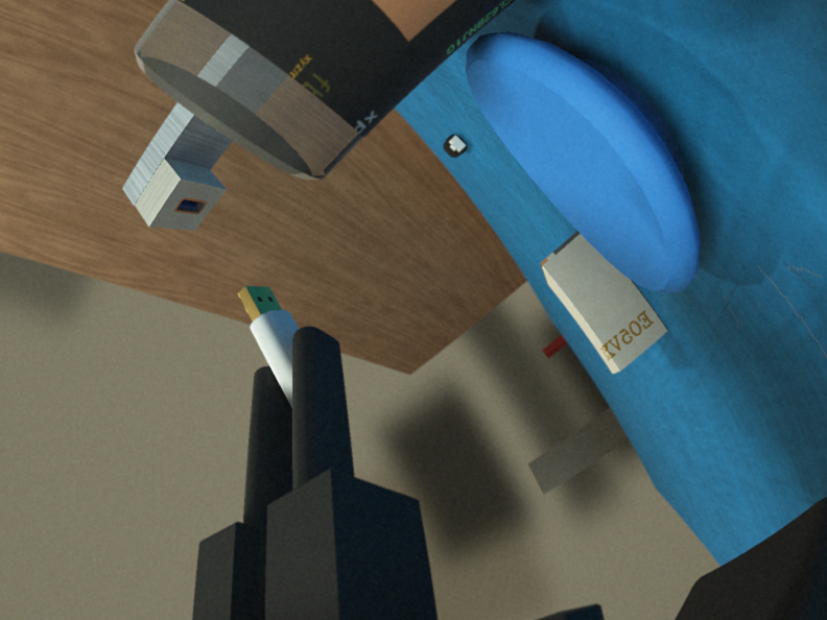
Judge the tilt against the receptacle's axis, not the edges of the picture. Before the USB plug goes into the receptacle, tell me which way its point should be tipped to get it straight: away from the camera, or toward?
Toward
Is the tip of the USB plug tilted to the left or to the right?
The tip is tilted to the right.
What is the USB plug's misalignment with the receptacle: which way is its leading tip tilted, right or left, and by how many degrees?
Right, 8 degrees
